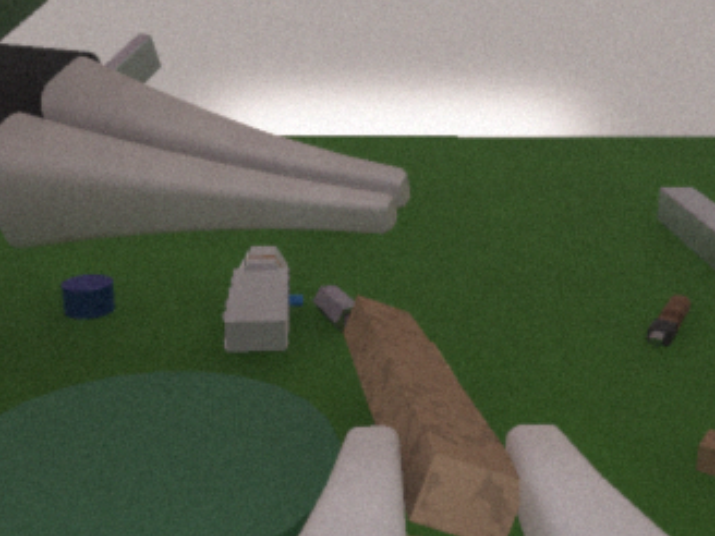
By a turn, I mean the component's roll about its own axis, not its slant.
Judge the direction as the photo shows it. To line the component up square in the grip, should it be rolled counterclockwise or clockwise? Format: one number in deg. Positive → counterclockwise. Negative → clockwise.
+21
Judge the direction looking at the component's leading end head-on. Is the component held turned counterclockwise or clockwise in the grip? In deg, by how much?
21° counterclockwise
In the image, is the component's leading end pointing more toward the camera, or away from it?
Away
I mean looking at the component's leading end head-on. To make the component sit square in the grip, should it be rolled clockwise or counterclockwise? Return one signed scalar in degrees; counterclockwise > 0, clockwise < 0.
-21
